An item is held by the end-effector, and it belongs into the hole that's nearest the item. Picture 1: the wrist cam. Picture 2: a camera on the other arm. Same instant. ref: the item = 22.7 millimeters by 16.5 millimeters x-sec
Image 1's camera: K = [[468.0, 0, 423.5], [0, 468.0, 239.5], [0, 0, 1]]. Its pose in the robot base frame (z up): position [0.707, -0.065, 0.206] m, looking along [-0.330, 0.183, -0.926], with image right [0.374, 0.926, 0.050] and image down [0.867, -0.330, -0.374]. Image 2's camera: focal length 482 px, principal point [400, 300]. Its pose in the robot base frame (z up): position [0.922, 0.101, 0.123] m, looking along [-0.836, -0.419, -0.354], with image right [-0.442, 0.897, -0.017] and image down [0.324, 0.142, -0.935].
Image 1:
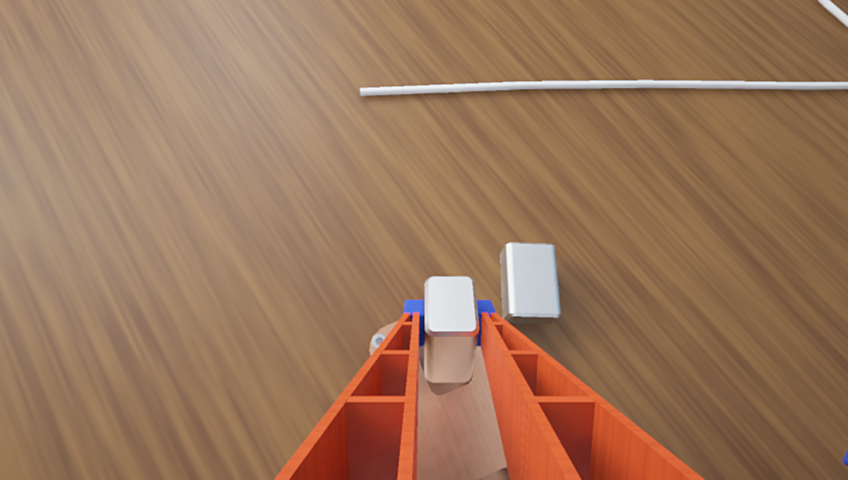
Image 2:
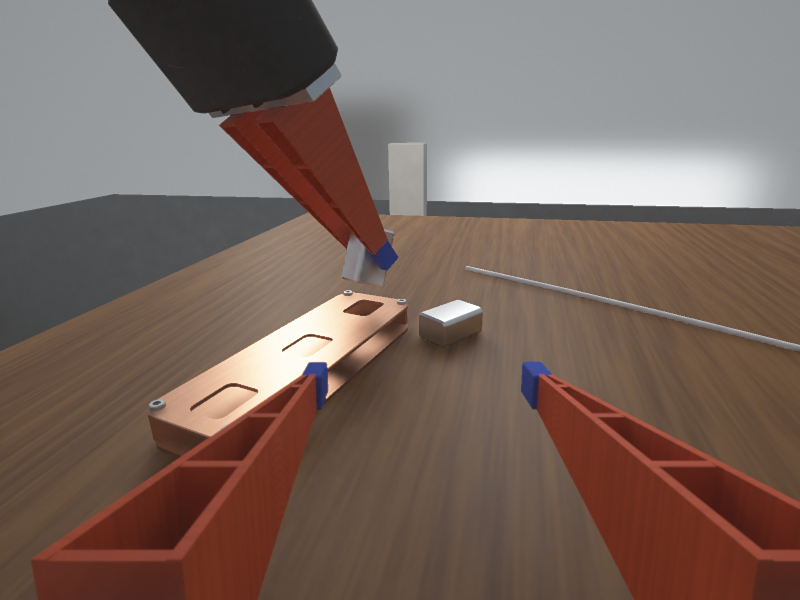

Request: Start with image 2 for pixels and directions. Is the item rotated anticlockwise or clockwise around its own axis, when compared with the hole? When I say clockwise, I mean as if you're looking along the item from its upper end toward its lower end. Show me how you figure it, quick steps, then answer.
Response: Across its lower end, its midline runs from [348, 280] to [375, 284]
Matched to the hole, that would run from [353, 282] to [370, 283]
So it's rolled about 22° clockwise
Answer: Clockwise
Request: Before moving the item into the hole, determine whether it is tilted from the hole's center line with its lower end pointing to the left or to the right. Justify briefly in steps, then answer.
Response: Lower end at [362, 282]
10 mm back along its center line: [365, 266]
If it were straight, that would be at [361, 266]
The difference has a component of 4.2 px to the right
At about 1.71 px/mm, that's 4.2 / 1.71 = 2.5 mm
Its upper end leans asin(2.5 / 10) = 14° that way, so its lower end points to the left
Answer: Left
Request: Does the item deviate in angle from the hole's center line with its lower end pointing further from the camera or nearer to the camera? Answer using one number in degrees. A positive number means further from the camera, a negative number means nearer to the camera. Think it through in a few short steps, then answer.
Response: Lower end at [362, 282]
10 mm back along its center line: [365, 266]
If it were straight, that would be at [361, 266]
The difference has a component of 1.2 px further from the camera
At about 0.49 px/mm, that's 1.2 / 0.49 = 2.4 mm
Its upper end leans asin(2.4 / 10) = 14° that way, so its lower end points nearer to the camera
Answer: -14
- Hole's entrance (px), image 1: [443, 359]
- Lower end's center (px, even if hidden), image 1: [447, 354]
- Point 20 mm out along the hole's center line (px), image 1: [448, 352]
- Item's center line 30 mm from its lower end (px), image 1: [450, 308]
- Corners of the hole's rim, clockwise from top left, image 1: [410, 339], [452, 323], [476, 380], [433, 398]
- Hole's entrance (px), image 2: [363, 307]
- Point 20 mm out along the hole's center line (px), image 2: [362, 275]
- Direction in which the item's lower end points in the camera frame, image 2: [-0.21, 0.97, 0.09]
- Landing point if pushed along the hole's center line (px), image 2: [363, 307]
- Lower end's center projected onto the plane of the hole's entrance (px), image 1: [443, 360]
